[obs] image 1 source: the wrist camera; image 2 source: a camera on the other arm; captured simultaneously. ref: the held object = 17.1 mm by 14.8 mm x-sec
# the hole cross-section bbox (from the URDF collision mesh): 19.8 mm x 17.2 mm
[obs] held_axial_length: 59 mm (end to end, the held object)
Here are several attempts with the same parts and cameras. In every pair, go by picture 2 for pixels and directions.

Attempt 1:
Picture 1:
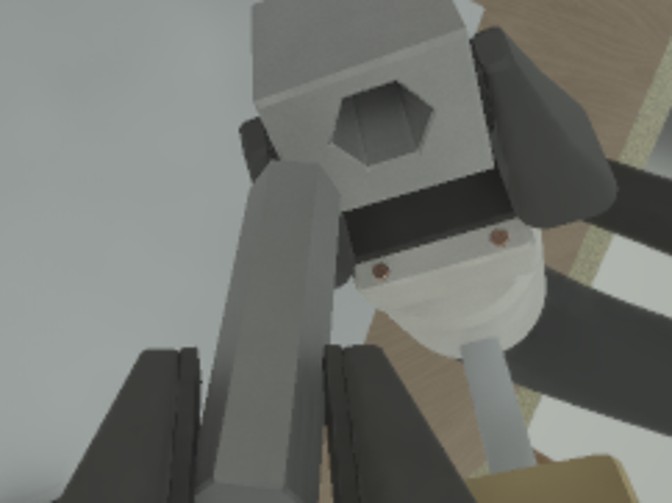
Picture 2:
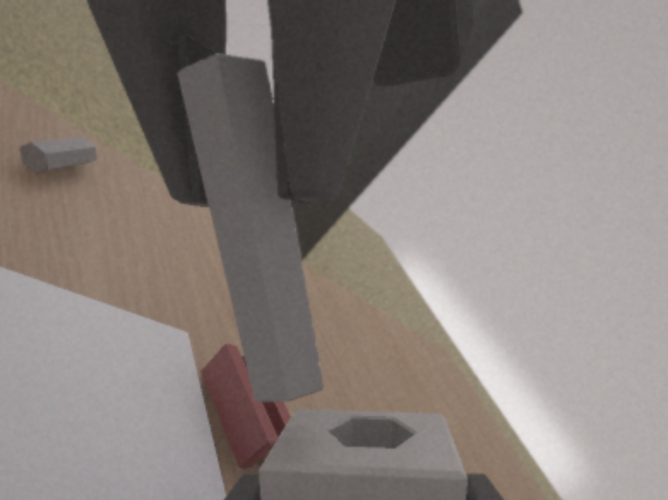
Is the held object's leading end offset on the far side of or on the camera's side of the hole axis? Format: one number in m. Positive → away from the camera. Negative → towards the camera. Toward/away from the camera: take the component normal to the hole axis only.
+0.0014
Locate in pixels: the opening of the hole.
(371, 430)

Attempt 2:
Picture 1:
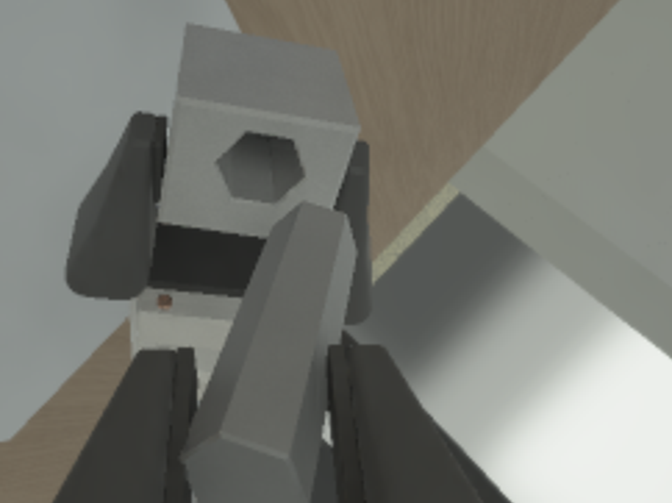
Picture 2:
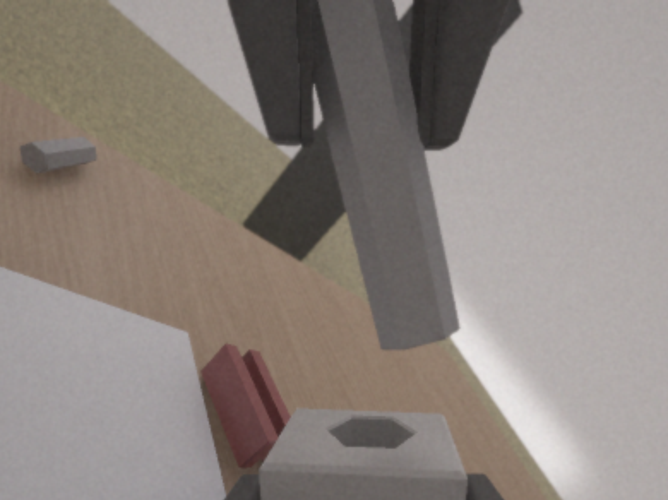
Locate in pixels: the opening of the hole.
(371, 430)

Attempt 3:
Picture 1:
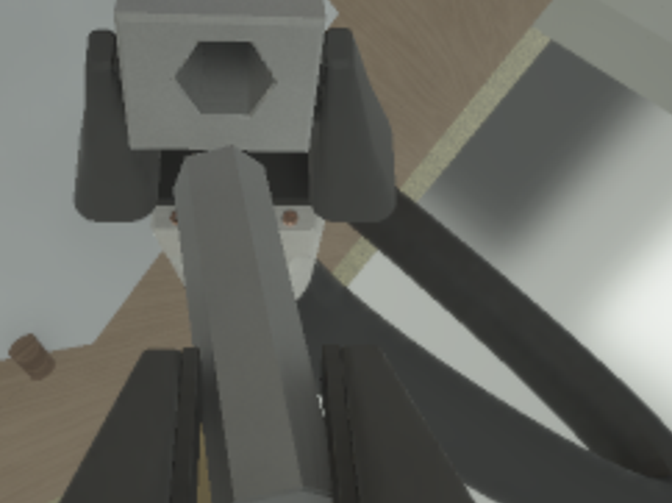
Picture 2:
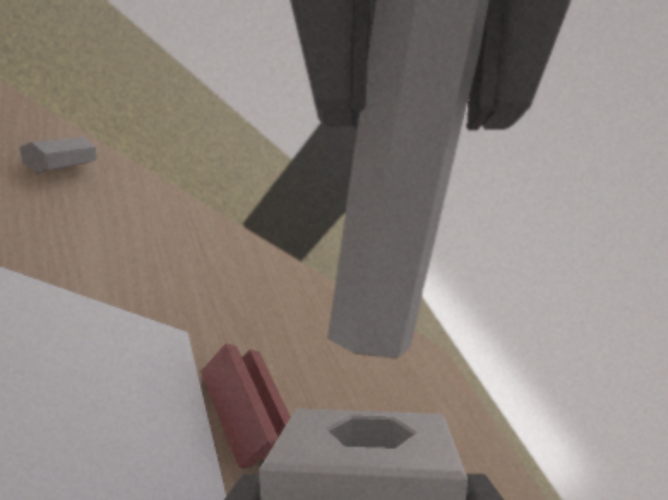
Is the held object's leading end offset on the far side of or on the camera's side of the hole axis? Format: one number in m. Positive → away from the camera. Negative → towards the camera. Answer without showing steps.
-0.0058
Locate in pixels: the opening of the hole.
(371, 430)

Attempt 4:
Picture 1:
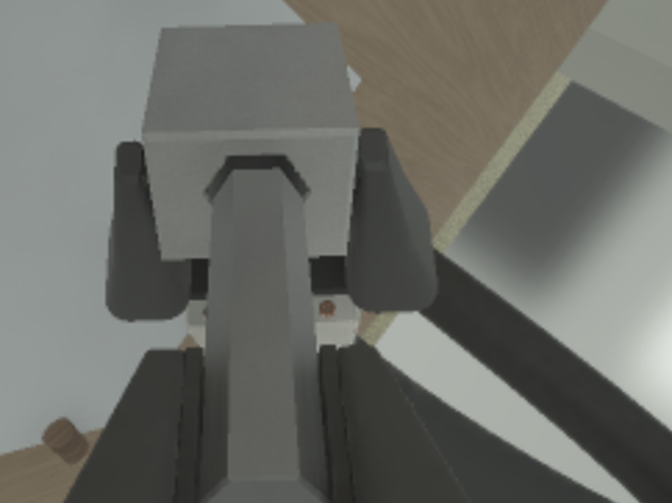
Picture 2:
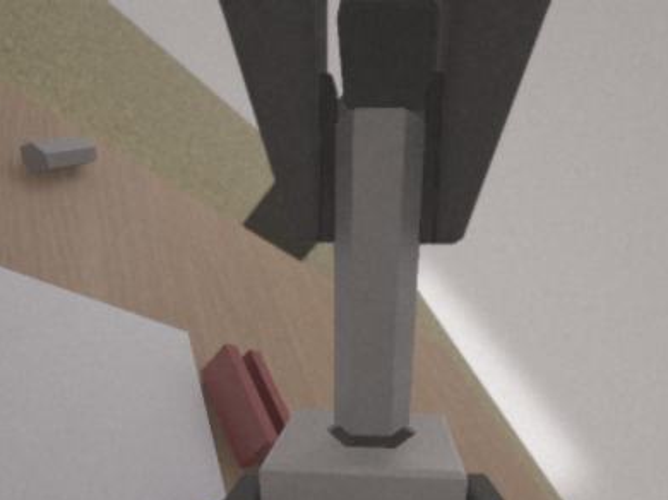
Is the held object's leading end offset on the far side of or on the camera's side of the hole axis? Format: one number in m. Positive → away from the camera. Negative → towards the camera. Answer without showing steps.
0.0000
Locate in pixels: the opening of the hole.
(371, 430)

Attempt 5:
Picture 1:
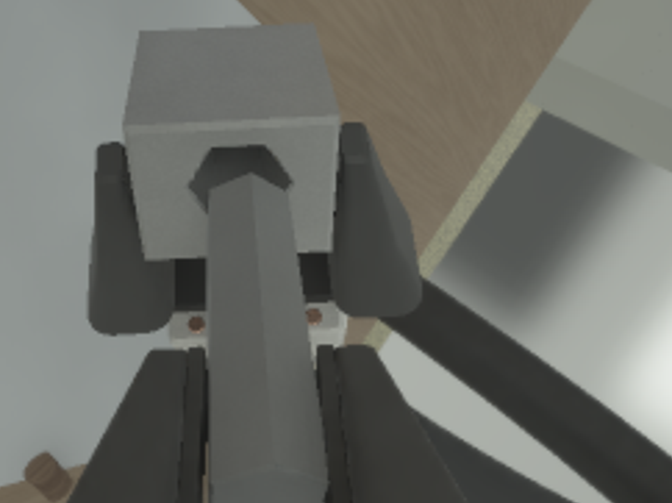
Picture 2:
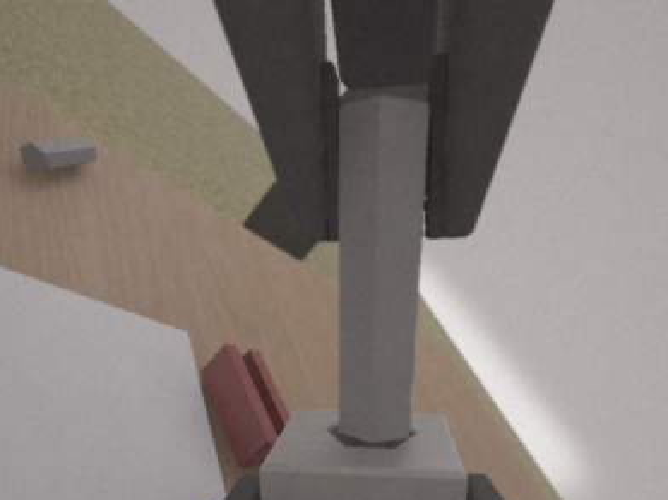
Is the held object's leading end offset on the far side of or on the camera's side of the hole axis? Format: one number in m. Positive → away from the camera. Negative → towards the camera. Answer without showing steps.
-0.0037
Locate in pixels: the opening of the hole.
(371, 430)

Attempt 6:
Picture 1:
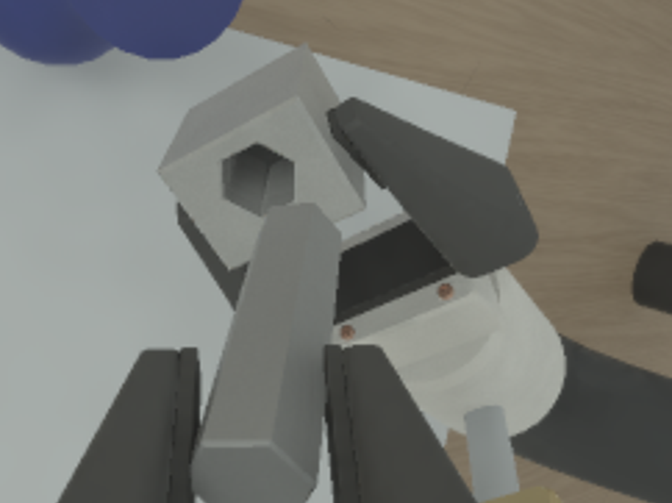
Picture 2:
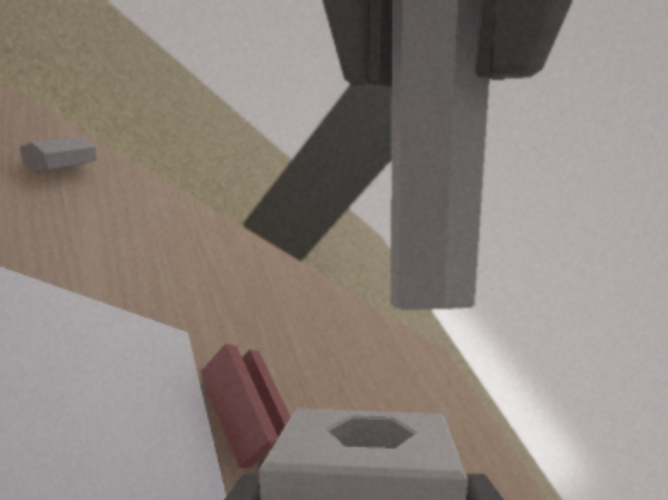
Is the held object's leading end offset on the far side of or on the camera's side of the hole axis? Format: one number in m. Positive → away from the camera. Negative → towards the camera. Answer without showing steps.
-0.0024
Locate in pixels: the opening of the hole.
(371, 430)
